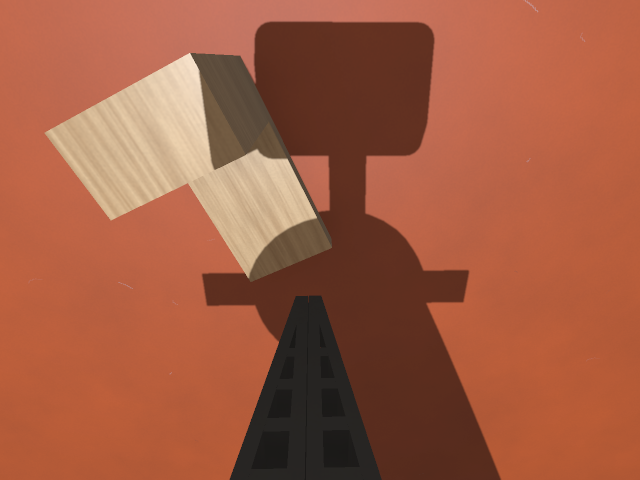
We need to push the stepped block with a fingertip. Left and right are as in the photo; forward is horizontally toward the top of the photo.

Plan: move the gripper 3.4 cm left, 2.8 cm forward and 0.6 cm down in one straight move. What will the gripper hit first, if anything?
Nothing

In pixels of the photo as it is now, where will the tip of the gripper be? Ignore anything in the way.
(196, 217)

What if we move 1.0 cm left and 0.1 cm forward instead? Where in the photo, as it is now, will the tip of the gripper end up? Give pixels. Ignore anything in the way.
(277, 299)

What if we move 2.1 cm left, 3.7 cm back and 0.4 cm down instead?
(253, 380)

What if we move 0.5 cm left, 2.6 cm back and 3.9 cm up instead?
(288, 471)

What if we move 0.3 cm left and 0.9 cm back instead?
(299, 324)
